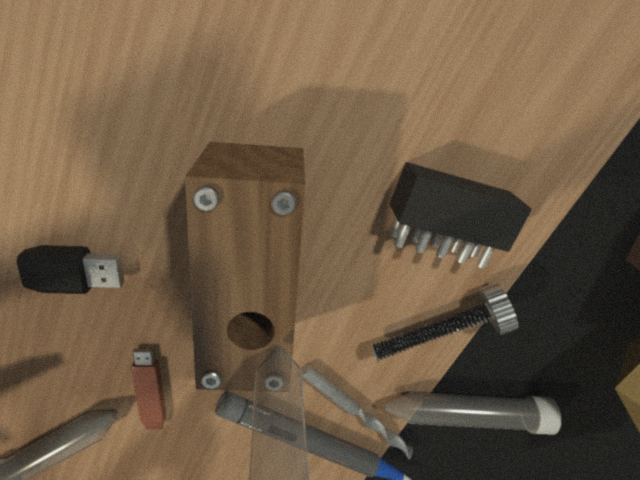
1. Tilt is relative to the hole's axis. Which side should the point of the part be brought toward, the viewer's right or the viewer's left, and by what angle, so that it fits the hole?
The viewer's right, 2°

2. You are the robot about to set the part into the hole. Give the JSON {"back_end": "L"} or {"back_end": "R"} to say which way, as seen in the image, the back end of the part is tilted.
{"back_end": "R"}

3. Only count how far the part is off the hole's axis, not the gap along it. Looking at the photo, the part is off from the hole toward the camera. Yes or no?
No

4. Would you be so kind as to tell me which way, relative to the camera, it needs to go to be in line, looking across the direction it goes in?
Toward the camera

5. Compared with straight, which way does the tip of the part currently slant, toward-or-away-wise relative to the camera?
Away from the camera

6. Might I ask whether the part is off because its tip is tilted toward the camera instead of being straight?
No

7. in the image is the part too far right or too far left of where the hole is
too far right

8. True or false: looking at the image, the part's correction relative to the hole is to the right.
False

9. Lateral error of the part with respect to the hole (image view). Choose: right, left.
Right
